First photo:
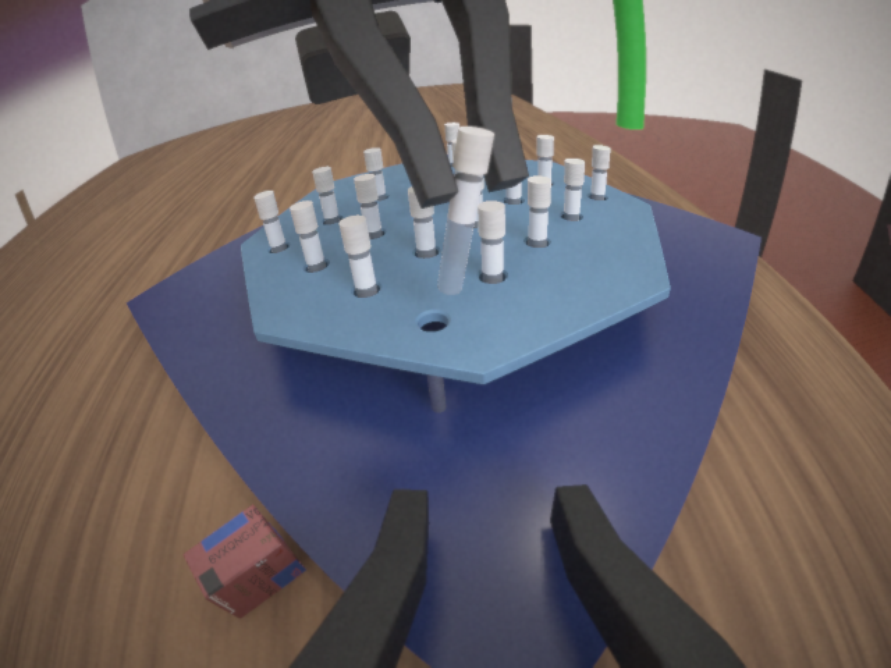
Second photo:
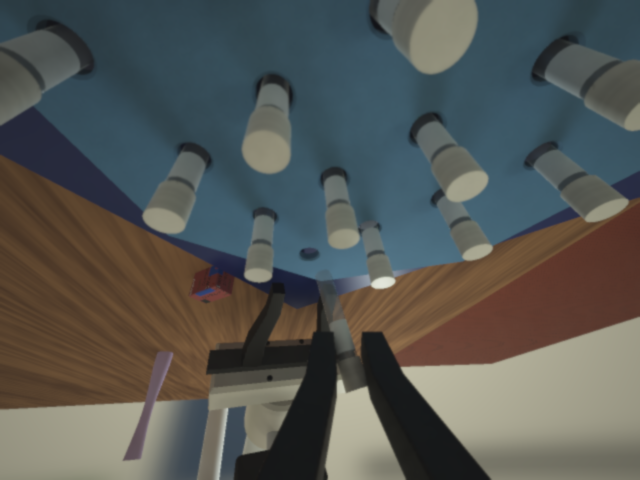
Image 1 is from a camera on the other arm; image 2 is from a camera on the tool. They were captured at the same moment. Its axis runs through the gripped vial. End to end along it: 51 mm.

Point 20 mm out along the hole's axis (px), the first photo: [427, 269]
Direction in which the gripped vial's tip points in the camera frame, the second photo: [-0.26, -0.80, 0.55]
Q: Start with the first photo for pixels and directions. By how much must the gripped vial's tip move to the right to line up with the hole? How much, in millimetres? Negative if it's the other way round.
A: -6
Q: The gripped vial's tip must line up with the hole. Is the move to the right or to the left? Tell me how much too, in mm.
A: Left, 6 mm
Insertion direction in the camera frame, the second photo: [-0.07, -0.78, 0.63]
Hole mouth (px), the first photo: [432, 320]
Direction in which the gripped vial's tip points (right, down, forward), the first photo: [-0.13, 0.76, 0.64]
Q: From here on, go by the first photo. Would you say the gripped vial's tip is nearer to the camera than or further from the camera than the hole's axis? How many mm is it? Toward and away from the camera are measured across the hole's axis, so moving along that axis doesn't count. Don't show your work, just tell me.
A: Further, 1 mm
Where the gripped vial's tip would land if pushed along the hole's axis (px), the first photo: [451, 316]
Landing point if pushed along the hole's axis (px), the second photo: [321, 254]
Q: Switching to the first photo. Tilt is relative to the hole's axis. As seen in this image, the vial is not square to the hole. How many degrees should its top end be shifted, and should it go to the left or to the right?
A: 12 degrees, to the left
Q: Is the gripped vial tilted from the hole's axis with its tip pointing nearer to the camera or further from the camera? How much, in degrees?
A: Further, 1°
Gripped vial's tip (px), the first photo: [449, 288]
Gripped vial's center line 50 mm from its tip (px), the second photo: [356, 385]
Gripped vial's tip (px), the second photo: [322, 273]
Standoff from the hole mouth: 11 mm
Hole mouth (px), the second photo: [309, 254]
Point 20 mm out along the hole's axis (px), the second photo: [310, 288]
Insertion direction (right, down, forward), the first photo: [0.07, 0.77, 0.64]
